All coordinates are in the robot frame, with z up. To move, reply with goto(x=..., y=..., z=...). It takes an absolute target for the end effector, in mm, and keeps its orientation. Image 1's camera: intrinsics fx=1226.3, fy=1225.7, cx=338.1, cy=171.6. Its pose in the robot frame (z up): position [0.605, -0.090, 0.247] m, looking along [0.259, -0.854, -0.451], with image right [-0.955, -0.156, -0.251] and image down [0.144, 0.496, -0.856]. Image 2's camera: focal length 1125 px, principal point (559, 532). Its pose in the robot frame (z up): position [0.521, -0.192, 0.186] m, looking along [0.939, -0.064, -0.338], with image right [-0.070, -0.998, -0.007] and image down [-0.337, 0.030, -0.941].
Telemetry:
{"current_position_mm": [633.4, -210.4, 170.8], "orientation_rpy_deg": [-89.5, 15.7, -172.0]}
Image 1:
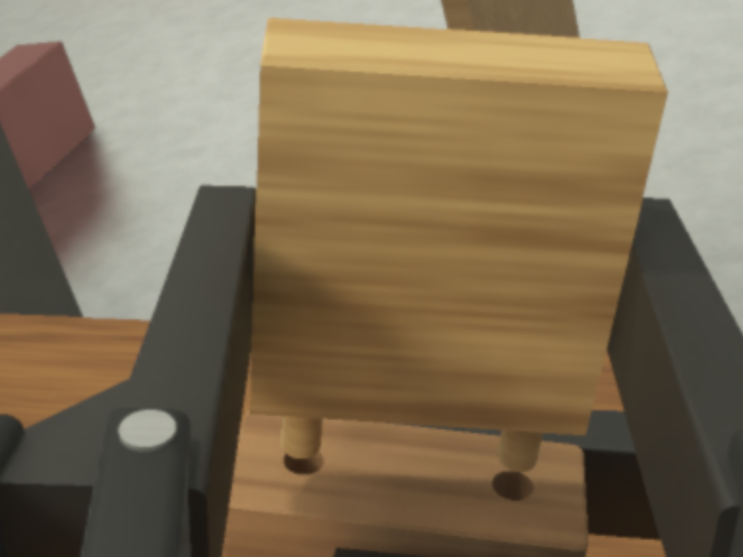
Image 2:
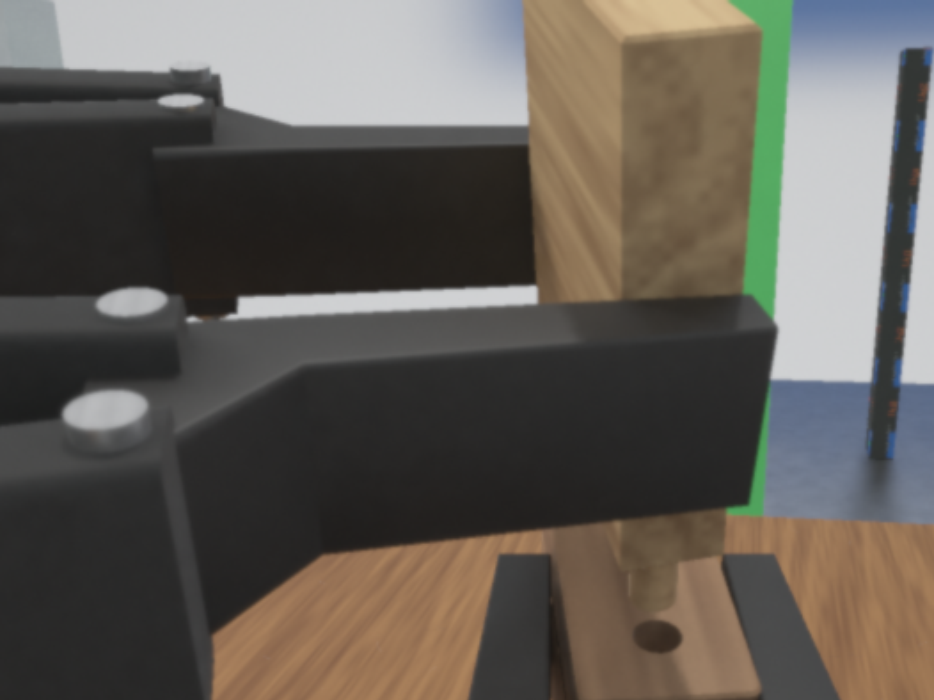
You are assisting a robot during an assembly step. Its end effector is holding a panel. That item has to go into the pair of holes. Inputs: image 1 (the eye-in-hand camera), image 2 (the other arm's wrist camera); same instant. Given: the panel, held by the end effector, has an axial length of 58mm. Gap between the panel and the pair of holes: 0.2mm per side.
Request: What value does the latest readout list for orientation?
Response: [-89.5, 15.7, -172.0]

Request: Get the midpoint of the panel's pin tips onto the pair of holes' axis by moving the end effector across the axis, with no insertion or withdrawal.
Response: goto(x=633.5, y=-212.7, z=170.8)
